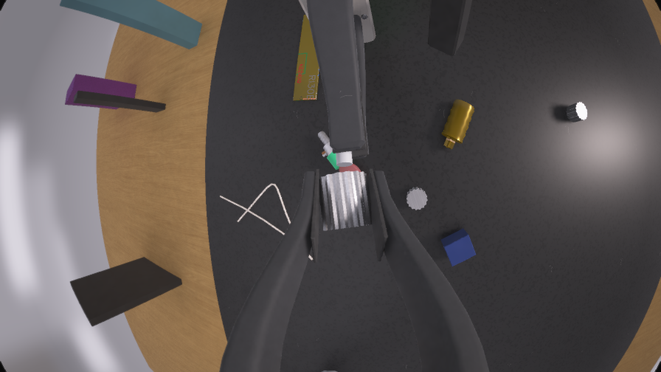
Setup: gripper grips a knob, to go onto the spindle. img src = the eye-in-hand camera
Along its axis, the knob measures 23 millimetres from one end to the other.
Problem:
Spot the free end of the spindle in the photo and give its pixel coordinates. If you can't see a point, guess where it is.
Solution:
x=344, y=164
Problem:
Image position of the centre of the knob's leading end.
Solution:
x=342, y=177
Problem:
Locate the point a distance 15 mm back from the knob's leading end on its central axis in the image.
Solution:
x=346, y=210
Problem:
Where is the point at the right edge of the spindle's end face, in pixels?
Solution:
x=352, y=164
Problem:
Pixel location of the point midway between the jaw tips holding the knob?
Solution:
x=344, y=181
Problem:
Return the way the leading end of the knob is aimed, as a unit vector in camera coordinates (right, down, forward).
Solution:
[-0.12, -0.97, 0.19]
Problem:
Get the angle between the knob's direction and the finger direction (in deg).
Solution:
40
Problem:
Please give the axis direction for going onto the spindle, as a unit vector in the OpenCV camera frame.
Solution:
[-0.05, -0.98, 0.20]
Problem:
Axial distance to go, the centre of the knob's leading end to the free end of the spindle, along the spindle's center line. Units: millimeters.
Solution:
6 mm
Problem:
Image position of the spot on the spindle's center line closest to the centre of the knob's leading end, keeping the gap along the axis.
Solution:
x=345, y=177
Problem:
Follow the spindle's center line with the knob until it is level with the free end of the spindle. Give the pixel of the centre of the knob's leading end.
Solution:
x=341, y=164
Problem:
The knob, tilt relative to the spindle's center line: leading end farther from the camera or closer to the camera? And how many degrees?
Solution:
1° closer
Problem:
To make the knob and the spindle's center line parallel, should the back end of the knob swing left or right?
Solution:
Left
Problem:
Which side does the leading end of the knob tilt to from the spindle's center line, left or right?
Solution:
Left
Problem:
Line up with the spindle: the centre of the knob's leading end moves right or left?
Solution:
Right
